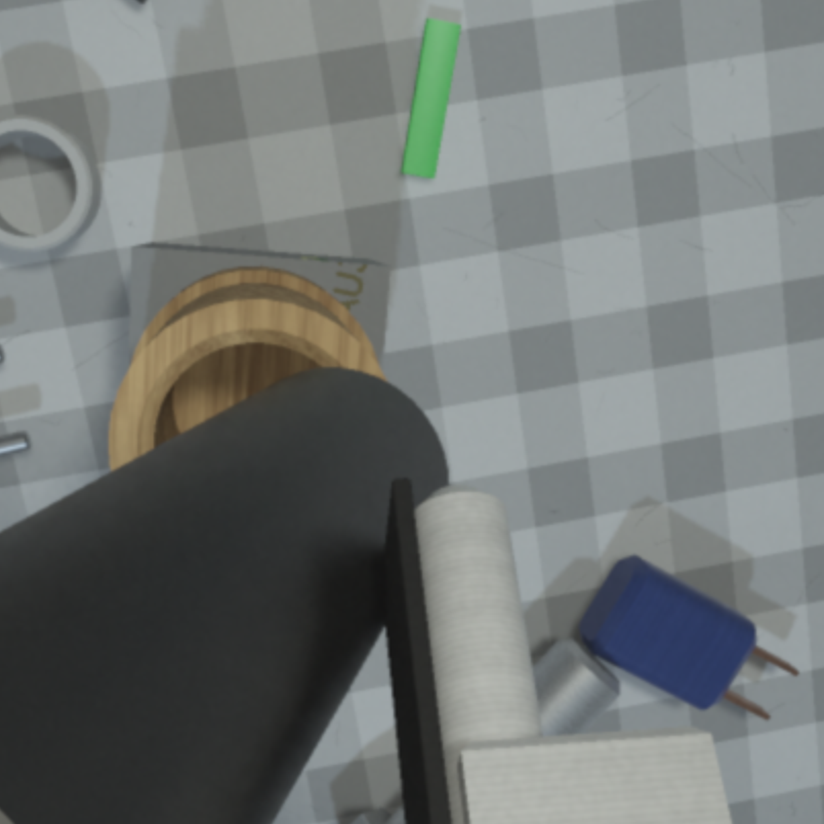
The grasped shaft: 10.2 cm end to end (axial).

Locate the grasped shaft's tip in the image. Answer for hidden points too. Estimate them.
[338, 479]

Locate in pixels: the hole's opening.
[257, 448]

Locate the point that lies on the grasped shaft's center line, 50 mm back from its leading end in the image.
[201, 613]

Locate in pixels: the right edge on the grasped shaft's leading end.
[439, 483]

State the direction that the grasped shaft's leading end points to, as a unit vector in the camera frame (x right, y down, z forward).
[0.19, -0.28, 0.94]

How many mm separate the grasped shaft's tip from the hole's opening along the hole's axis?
Unclear from nearly end-on: probably 14 to 32 mm. A side view would settle it.

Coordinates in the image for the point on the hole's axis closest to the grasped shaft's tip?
[257, 475]

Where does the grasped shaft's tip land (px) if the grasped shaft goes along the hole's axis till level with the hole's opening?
[329, 451]

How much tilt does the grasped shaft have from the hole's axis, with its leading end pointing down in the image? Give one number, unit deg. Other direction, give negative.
-1

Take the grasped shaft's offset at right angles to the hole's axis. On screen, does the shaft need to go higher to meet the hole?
Yes
